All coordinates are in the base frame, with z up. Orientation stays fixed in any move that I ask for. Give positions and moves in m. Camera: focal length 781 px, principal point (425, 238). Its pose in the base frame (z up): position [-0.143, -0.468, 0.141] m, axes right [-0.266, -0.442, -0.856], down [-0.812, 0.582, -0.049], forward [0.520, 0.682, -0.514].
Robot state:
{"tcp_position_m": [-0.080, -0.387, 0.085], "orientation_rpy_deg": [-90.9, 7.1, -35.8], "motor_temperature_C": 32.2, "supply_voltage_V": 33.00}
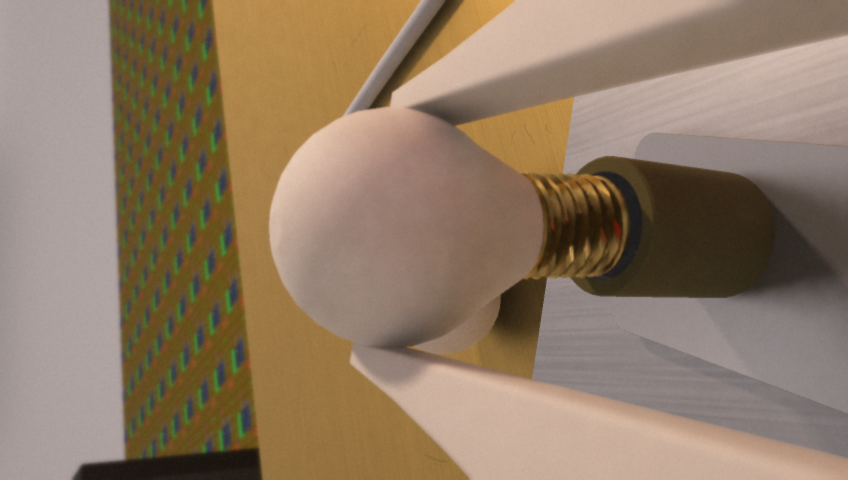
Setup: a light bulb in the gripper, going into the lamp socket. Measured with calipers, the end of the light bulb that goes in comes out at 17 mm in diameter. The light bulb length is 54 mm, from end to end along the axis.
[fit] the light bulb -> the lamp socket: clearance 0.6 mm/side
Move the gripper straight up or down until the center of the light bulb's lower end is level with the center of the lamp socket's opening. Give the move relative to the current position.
[0.000, 0.000, -0.001]
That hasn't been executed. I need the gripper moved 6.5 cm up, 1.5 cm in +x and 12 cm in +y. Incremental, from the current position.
[0.015, 0.120, 0.065]
